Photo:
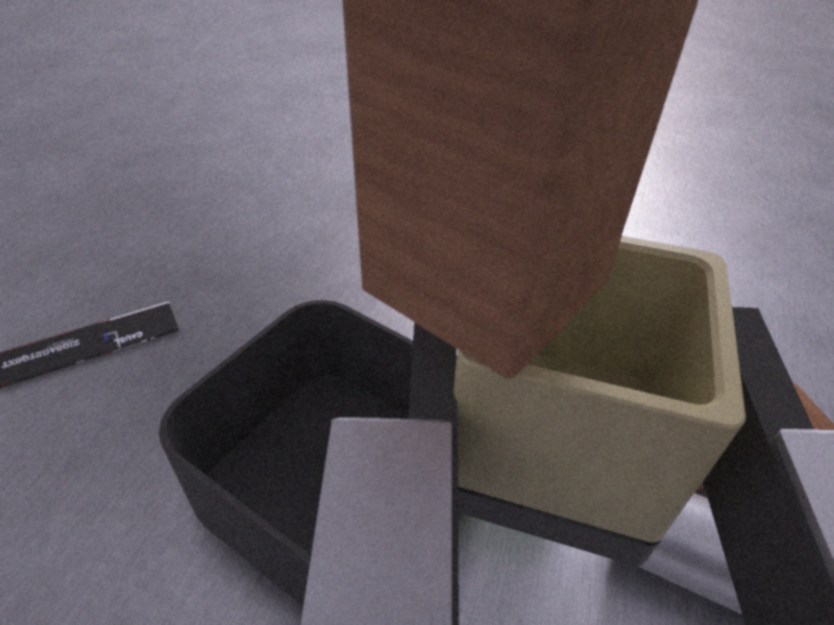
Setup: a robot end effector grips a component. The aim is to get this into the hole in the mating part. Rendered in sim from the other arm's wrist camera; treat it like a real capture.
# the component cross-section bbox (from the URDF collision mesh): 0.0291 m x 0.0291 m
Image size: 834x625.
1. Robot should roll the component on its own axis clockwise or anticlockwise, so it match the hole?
anticlockwise

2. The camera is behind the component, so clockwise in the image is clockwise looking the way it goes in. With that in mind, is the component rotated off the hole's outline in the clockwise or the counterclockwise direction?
It's rotated off in the clockwise direction.

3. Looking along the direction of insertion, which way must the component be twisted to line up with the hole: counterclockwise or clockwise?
counterclockwise

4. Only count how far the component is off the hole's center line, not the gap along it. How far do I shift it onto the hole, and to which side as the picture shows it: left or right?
18.5 mm to the right

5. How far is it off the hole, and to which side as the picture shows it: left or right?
18.5 mm to the left

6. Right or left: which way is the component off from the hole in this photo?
It's off to the left.
